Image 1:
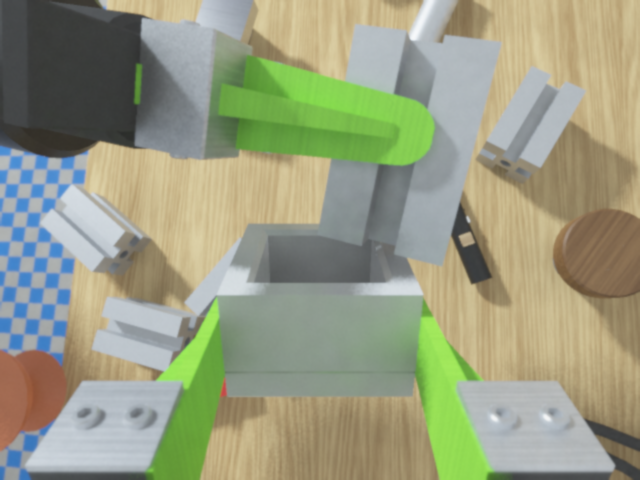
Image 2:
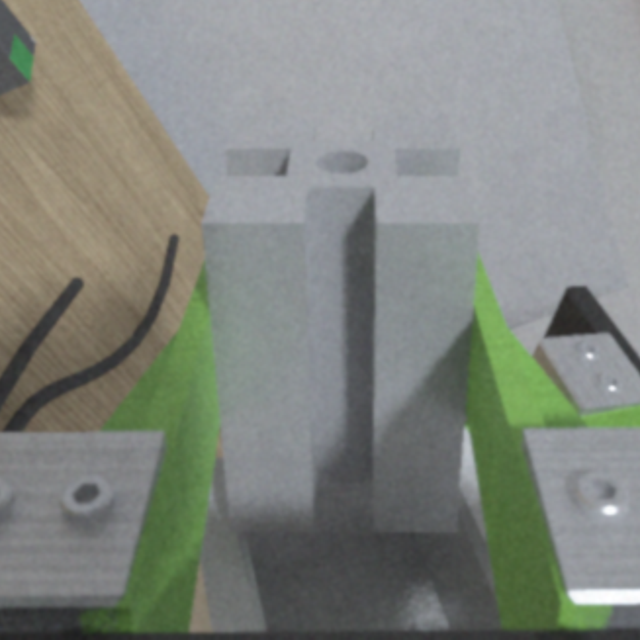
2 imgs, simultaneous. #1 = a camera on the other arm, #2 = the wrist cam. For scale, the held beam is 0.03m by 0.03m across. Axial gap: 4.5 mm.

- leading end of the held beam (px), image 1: (387, 237)
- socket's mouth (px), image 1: (319, 252)
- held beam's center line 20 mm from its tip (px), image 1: (404, 162)
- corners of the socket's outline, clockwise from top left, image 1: (267, 231), (372, 231), (387, 280), (252, 280)
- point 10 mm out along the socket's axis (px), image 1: (319, 217)
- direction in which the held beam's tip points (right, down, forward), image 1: [-0.17, 0.95, 0.27]
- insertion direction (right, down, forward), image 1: [0.00, 0.92, 0.38]
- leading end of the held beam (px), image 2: (344, 448)
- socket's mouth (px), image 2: (377, 578)
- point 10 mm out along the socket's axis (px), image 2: (391, 535)
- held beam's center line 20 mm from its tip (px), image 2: (343, 339)
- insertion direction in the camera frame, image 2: [-0.15, 0.82, 0.55]
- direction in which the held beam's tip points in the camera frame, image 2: [0.01, 0.90, 0.45]
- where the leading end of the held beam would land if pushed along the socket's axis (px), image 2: (339, 467)
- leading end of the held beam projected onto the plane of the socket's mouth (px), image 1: (386, 252)
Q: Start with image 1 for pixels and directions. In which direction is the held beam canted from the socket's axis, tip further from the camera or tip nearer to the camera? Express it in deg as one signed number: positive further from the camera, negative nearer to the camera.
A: -8
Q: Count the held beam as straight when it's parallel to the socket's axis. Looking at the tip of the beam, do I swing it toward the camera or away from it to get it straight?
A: Away
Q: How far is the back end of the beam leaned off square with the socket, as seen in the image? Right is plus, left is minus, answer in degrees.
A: 9°
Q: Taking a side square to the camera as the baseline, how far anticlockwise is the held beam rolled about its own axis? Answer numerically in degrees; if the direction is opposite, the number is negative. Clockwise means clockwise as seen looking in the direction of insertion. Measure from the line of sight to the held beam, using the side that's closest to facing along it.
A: -6
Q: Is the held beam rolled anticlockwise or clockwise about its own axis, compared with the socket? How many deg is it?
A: 18° clockwise
